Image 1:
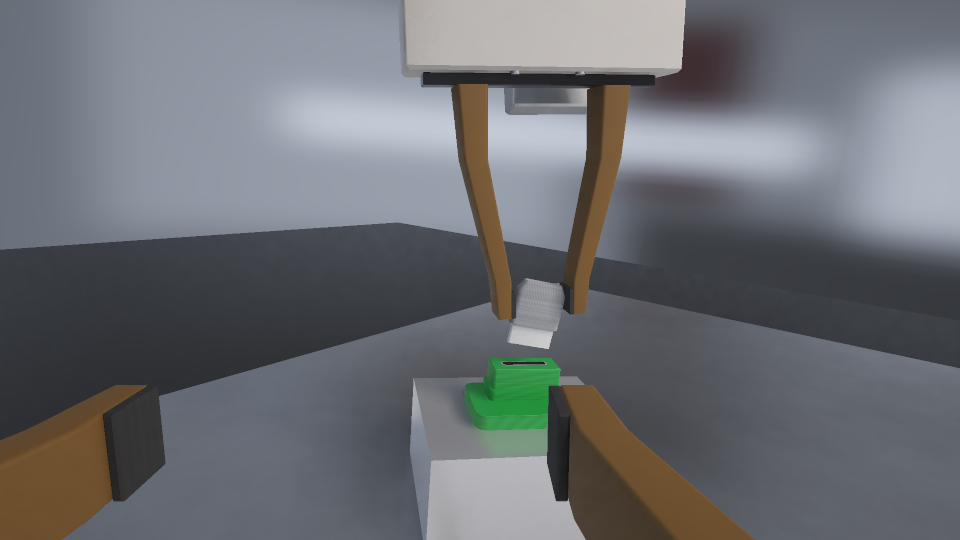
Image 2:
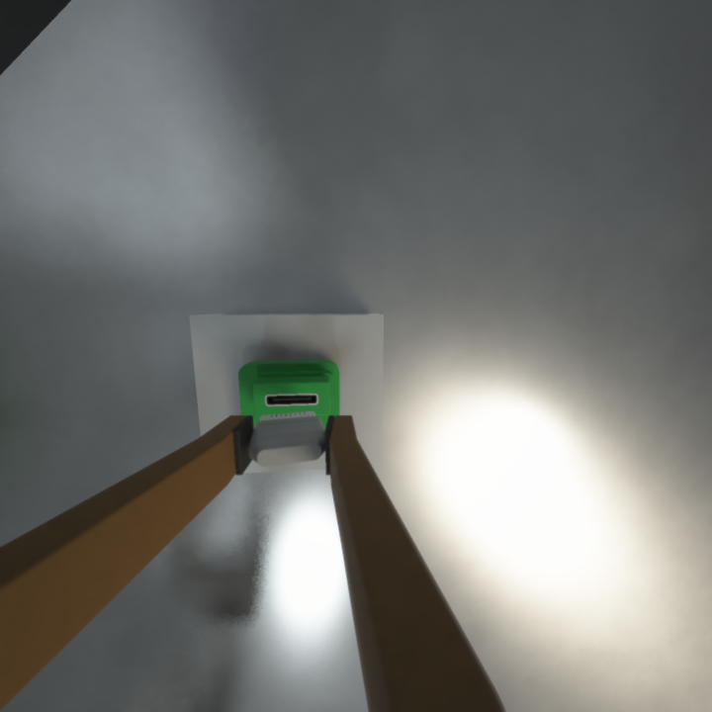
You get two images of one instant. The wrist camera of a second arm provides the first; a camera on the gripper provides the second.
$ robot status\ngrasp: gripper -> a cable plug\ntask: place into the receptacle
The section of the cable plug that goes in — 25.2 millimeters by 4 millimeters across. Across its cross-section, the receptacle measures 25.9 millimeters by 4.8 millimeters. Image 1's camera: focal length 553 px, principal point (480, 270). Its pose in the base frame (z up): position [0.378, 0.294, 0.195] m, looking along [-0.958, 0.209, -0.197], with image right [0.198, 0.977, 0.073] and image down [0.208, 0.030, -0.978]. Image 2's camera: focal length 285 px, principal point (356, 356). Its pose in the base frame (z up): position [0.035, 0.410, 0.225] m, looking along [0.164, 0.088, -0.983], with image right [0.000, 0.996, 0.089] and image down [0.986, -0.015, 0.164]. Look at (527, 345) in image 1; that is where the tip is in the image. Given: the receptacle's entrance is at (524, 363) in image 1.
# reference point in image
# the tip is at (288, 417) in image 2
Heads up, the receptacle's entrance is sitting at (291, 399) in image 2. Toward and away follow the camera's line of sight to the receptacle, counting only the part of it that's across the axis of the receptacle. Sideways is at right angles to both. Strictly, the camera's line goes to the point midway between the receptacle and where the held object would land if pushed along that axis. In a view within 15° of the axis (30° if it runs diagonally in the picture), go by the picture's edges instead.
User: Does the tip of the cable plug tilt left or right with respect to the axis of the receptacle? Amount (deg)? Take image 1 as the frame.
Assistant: left, 8°

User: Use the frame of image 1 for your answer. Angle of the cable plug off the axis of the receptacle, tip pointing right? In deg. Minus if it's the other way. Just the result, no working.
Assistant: -8

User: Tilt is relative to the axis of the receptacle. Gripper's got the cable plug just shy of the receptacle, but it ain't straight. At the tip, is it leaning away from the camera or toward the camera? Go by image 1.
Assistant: Toward

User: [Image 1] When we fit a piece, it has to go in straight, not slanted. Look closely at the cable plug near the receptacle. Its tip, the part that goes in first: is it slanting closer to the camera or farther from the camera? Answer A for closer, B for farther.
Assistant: A

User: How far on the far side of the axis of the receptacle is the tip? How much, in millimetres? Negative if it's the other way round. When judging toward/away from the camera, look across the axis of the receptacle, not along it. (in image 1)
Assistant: -4.3

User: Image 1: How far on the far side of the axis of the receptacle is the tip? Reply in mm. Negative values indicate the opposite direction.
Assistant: -4.3
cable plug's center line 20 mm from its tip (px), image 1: (536, 312)
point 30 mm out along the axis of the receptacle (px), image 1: (528, 314)
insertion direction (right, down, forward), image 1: [-0.07, 0.98, 0.20]
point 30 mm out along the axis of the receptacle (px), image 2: (282, 422)
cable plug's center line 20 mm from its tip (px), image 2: (289, 434)
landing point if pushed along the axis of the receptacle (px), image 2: (291, 407)
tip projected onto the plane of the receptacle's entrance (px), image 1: (525, 366)

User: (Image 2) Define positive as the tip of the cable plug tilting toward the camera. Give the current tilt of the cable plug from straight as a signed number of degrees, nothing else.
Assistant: -4

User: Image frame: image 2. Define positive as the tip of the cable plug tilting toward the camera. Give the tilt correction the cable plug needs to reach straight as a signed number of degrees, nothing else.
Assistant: 4
